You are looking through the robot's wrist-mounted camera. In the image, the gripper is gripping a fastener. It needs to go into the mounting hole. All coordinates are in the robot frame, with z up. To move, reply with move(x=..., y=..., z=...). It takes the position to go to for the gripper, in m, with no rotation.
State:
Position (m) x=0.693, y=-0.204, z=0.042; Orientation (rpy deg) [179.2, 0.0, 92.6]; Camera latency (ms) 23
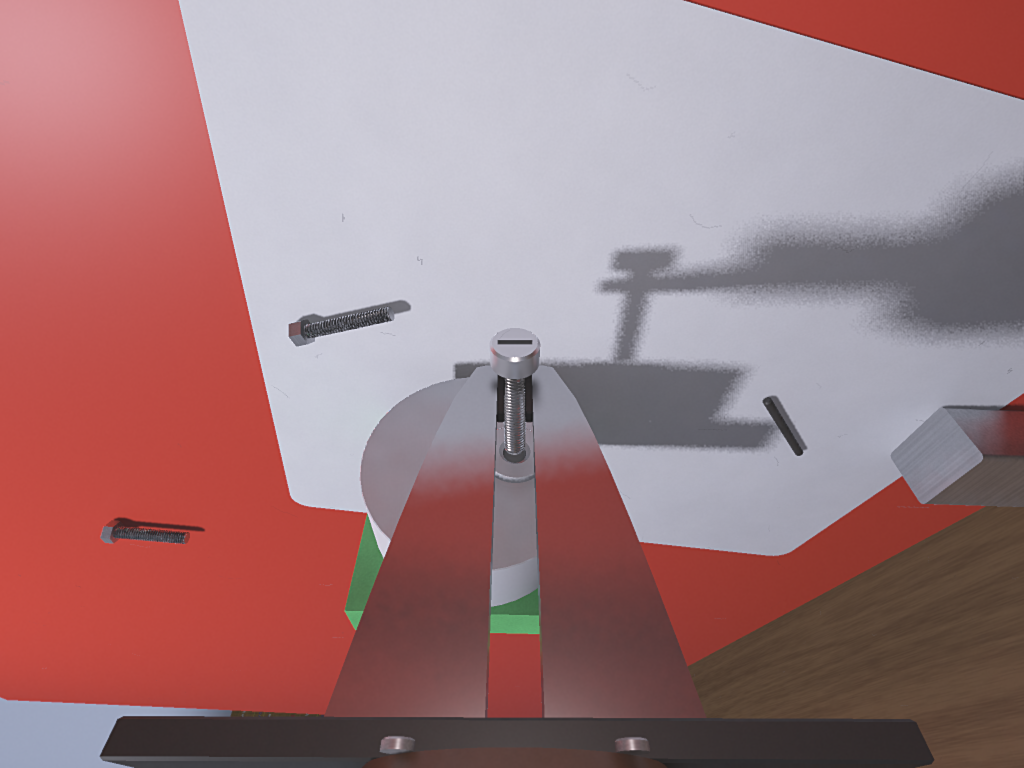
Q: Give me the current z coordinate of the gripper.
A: 0.042
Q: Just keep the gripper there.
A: move(x=0.693, y=-0.204, z=0.042)
